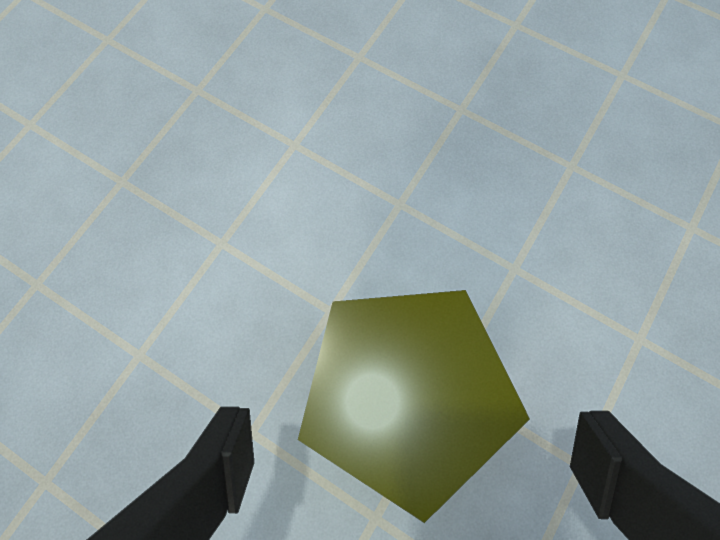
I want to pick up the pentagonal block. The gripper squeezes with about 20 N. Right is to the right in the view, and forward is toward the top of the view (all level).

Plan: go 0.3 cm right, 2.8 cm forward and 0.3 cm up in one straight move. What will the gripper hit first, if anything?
Nothing
